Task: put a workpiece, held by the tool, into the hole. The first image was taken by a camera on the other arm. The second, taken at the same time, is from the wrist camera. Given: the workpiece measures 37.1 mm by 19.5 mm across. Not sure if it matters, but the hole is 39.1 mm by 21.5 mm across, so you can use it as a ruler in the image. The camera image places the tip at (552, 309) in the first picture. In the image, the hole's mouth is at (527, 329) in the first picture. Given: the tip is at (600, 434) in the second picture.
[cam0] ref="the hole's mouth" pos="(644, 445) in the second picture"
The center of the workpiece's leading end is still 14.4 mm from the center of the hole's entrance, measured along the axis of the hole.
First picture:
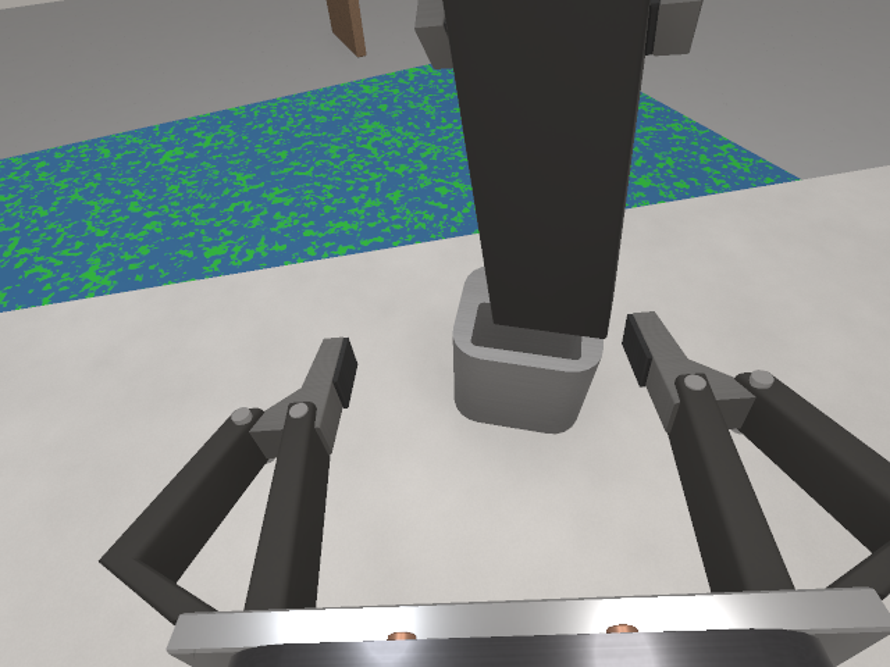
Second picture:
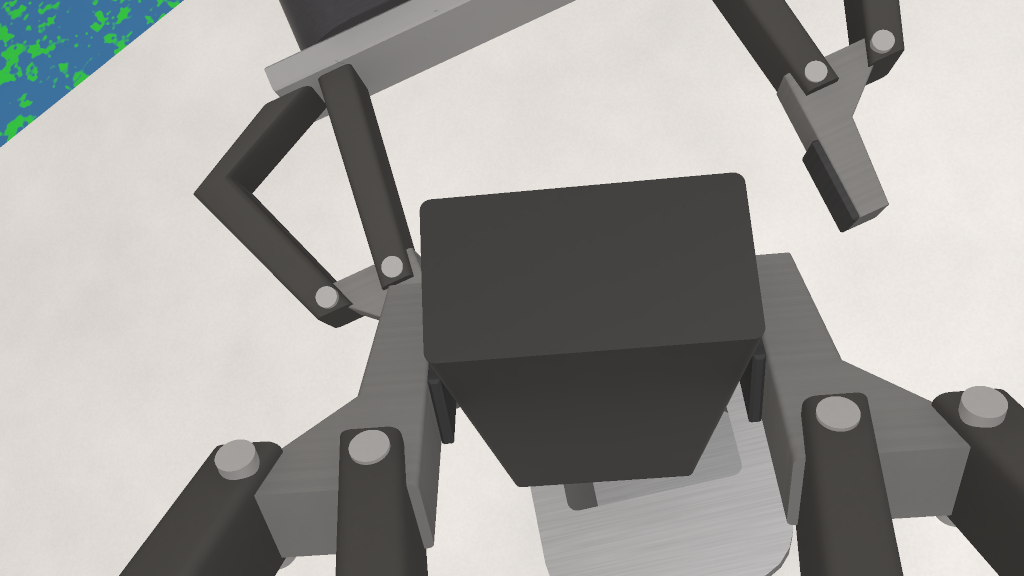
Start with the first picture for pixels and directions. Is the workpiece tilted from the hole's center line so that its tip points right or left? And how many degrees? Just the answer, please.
Right, 9°

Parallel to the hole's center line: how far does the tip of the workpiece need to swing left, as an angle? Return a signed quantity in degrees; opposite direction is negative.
9

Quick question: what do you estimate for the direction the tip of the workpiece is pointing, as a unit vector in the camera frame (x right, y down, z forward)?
[0.17, 0.65, 0.74]

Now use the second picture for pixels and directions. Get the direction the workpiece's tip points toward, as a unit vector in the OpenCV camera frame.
[0.10, 0.31, 0.95]

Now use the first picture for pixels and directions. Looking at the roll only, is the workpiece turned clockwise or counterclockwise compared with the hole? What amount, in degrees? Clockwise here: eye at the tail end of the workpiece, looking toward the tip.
Clockwise, 8°

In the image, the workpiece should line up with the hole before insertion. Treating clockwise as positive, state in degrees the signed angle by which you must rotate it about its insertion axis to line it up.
-8°

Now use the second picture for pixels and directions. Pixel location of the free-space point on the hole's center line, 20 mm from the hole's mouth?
(631, 432)

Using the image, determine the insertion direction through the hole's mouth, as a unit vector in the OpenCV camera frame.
[0.25, 0.27, 0.93]

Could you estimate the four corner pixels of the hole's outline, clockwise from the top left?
(549, 418), (718, 377), (744, 473), (569, 512)

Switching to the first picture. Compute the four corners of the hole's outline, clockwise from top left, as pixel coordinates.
(479, 301), (582, 315), (581, 360), (469, 344)

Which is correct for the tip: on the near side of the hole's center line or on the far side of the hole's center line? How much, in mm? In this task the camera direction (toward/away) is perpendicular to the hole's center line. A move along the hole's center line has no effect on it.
Near side, 1.4 mm

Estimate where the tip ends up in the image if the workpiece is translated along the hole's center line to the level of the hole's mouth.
(546, 336)

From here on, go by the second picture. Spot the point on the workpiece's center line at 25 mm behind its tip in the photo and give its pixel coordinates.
(598, 411)

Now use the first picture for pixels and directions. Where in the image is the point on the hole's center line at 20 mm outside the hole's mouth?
(534, 291)

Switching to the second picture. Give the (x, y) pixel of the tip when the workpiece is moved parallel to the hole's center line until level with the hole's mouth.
(610, 443)

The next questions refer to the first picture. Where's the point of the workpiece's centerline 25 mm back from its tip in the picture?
(552, 252)
